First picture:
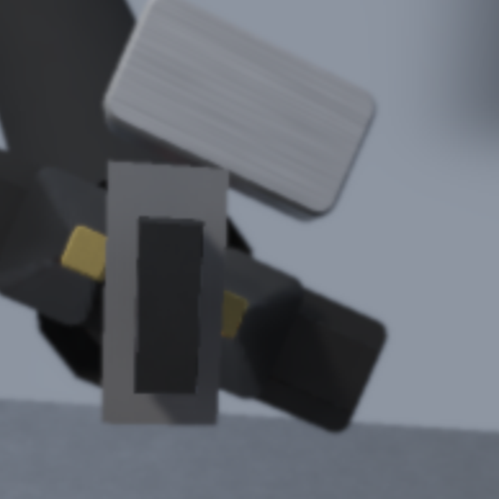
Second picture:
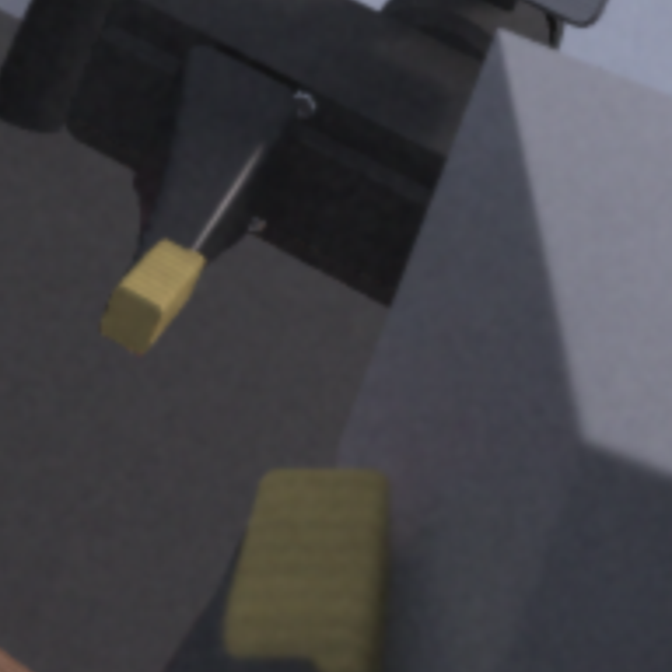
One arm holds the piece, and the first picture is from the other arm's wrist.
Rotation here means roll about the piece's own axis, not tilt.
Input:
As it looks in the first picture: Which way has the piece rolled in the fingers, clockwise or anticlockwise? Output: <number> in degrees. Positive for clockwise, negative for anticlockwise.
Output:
-21

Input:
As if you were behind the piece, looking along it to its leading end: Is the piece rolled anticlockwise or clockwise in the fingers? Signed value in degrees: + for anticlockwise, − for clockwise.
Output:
-21

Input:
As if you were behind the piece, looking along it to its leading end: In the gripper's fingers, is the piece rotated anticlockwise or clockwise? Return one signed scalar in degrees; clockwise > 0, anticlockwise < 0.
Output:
+21

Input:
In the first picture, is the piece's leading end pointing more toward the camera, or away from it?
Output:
Toward
